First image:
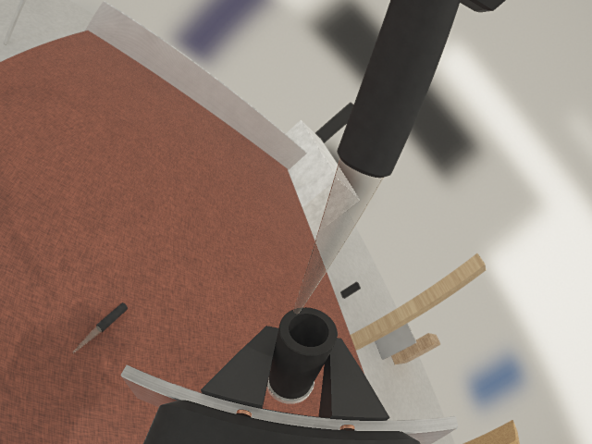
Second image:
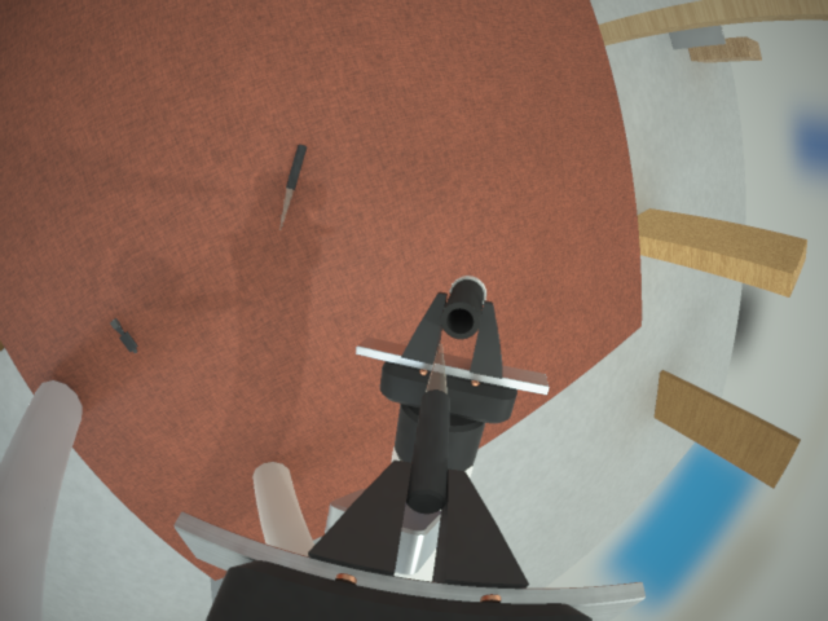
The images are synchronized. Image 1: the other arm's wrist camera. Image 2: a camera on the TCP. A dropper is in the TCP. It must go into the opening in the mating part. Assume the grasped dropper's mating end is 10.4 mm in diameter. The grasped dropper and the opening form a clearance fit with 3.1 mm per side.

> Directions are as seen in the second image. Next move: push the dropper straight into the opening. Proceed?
Not yet. Tilt the dropper's tail end 7.0° left, pivoting on its tip. Shift the dropper 6.3 mm right and 8.8 mm toward the camera. Then guide it straight in.
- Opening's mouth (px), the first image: [308, 329]
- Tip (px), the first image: [296, 311]
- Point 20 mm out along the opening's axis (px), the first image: [319, 298]
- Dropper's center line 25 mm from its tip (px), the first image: [321, 258]
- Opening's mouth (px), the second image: [460, 321]
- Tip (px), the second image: [440, 344]
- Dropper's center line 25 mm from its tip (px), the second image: [438, 367]
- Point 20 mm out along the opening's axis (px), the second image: [456, 334]
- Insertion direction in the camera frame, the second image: [0.22, -0.33, 0.92]
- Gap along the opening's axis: 20.4 mm
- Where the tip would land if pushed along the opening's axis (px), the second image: [445, 330]
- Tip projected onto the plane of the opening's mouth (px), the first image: [288, 342]
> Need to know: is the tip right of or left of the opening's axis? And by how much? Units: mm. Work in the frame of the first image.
Left, 6.3 mm
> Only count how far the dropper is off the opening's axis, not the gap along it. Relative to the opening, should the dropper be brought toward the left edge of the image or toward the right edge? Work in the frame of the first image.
It should be brought toward the right edge.
